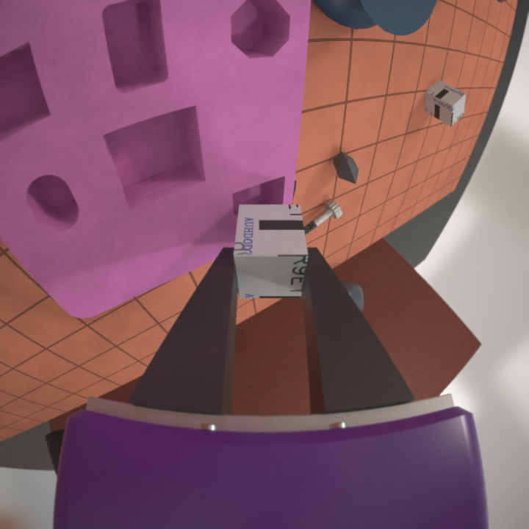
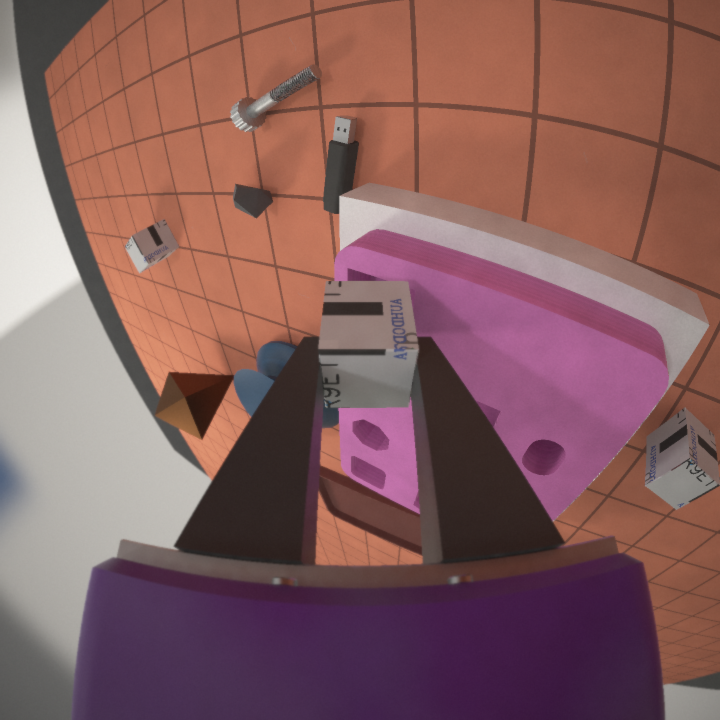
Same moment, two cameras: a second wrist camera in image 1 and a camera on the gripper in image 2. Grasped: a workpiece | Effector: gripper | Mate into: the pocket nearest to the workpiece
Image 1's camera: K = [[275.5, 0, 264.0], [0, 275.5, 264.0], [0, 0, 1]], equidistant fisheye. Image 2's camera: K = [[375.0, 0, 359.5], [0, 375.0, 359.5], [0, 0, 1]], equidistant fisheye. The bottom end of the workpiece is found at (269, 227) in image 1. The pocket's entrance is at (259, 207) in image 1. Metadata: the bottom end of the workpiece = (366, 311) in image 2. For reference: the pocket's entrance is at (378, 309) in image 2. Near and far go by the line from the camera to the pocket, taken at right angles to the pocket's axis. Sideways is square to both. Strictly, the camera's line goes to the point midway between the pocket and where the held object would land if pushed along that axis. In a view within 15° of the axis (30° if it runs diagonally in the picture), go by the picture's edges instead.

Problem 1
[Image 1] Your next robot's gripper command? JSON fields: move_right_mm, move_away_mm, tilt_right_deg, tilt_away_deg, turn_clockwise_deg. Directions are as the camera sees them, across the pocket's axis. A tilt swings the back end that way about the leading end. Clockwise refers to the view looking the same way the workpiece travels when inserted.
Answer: {"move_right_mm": 3.1, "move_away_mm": -4.6, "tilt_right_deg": 24, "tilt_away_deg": 21, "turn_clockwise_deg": 0}

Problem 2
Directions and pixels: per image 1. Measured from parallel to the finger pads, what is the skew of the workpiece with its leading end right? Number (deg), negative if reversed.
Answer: 0

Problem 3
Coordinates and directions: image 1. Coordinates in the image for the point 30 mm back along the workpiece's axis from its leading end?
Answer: (270, 271)

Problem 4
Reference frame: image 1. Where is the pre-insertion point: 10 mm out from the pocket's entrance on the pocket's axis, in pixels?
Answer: (270, 218)

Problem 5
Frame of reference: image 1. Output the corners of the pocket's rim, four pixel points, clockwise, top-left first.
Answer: (232, 193), (285, 175), (281, 218), (235, 237)

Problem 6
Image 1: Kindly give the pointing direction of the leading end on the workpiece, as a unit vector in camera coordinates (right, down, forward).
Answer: [0.00, -0.74, 0.67]

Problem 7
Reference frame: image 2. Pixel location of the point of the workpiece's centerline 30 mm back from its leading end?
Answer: (367, 372)

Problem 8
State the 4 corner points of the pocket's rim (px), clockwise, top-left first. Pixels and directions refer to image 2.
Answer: (347, 267), (415, 290), (407, 350), (347, 326)

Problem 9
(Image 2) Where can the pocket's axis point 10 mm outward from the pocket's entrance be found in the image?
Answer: (365, 322)

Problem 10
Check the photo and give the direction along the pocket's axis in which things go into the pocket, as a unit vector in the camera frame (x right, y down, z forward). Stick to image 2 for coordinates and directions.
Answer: [0.52, -0.58, 0.63]

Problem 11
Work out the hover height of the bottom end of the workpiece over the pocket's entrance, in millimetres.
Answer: 10 mm

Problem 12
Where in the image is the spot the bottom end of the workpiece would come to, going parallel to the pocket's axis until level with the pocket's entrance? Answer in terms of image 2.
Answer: (379, 298)

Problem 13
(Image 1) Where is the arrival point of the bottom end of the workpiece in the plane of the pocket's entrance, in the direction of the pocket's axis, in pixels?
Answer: (259, 215)

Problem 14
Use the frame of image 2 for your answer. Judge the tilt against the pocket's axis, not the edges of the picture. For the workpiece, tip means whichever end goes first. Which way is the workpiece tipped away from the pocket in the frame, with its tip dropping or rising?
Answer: rising

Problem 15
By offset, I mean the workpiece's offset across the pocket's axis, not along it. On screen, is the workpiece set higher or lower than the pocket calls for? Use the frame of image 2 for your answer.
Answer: higher

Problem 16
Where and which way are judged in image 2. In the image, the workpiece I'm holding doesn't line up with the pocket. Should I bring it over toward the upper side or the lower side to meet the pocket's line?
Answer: lower
